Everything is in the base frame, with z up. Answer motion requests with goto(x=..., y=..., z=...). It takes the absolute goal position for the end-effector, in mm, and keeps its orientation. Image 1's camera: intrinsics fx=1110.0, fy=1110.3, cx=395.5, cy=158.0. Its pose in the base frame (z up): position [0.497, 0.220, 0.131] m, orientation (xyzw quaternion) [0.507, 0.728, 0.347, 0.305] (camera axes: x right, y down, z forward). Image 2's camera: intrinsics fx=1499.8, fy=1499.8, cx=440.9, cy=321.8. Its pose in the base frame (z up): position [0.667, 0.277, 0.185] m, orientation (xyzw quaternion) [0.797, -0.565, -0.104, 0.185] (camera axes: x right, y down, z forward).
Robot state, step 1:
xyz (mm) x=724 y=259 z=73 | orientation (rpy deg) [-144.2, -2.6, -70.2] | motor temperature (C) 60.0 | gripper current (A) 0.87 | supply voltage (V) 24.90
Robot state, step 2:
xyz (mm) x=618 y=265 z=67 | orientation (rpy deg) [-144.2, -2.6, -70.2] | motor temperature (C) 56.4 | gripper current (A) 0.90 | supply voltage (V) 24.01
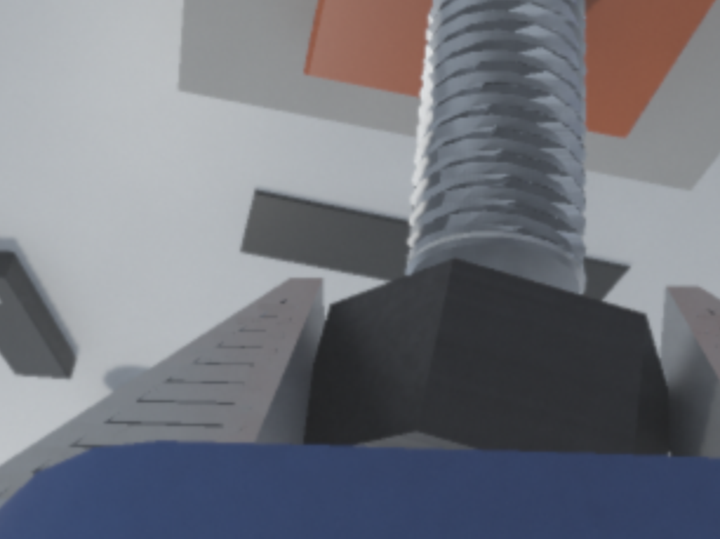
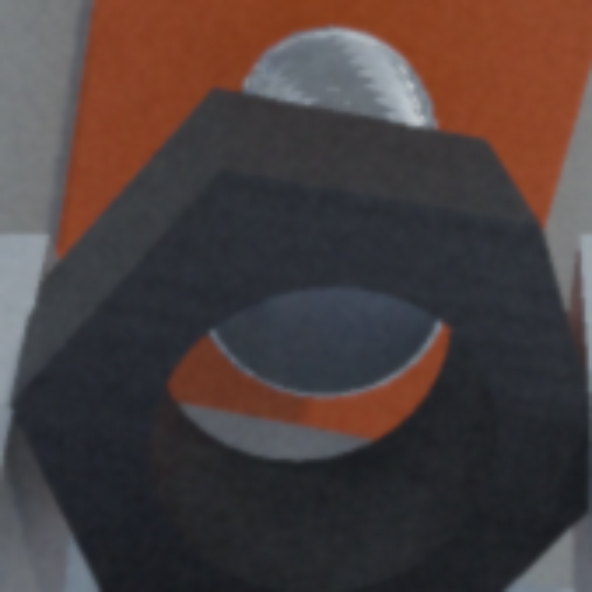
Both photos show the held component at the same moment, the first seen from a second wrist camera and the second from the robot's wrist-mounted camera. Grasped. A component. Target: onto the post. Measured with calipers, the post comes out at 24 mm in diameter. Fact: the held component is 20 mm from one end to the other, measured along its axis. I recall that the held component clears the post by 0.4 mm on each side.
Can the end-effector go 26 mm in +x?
goto(x=644, y=265, z=67)
